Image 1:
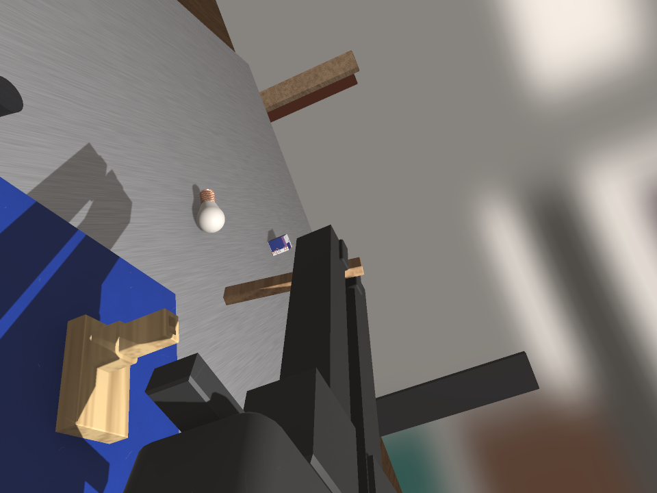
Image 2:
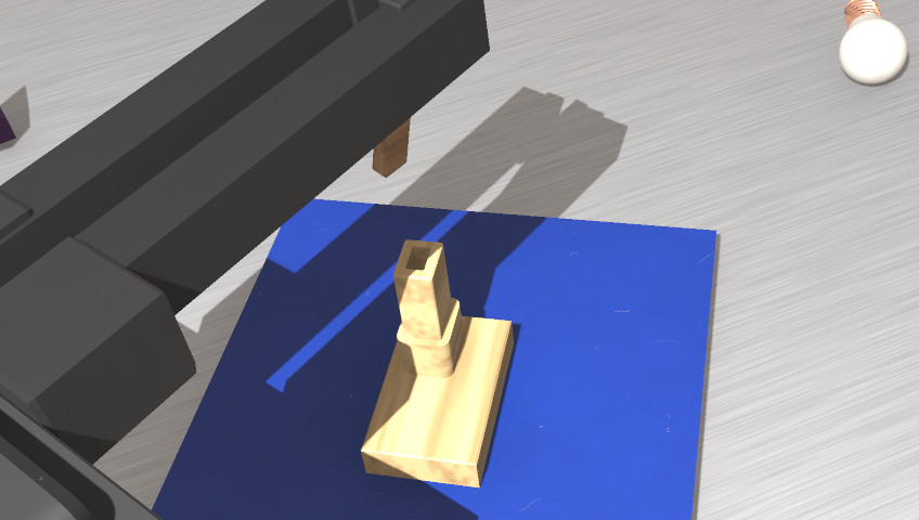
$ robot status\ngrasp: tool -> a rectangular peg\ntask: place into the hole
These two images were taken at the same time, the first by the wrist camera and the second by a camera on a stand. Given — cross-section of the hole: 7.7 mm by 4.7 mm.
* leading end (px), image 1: (225, 296)
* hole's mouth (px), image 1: (172, 325)
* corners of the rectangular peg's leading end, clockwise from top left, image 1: (224, 286), (228, 295), (226, 305), (222, 297)
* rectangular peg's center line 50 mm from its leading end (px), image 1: (345, 269)
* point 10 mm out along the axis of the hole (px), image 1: (192, 317)
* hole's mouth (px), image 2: (418, 258)
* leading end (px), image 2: (389, 166)
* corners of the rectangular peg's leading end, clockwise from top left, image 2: (371, 169), (392, 153), (407, 162), (385, 179)
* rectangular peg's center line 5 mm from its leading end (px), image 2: (390, 150)
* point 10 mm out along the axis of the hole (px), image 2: (413, 228)
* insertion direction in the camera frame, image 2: [0.10, 0.70, 0.70]
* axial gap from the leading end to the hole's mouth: 27.9 mm
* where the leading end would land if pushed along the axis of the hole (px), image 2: (404, 252)
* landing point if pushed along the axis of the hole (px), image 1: (166, 318)

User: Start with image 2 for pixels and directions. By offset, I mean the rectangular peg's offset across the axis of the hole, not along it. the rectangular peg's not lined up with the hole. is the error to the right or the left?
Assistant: to the left

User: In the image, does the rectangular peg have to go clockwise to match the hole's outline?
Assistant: No.

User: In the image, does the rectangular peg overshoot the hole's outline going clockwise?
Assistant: Yes.

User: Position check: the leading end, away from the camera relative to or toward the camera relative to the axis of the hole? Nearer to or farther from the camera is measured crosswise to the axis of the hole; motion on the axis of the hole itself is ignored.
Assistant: away

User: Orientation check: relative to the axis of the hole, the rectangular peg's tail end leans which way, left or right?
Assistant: right

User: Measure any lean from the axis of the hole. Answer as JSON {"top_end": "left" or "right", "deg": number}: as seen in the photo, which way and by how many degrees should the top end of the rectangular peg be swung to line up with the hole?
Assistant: {"top_end": "left", "deg": 10.0}

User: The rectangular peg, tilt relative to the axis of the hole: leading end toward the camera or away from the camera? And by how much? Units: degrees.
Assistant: away, 6.1°

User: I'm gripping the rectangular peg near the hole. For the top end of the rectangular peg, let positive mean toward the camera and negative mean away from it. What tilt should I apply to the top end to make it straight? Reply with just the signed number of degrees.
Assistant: -6.1

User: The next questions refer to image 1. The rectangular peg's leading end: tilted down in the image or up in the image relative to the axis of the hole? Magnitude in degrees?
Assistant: up, 8.0°

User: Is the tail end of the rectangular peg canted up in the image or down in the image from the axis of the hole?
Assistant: down
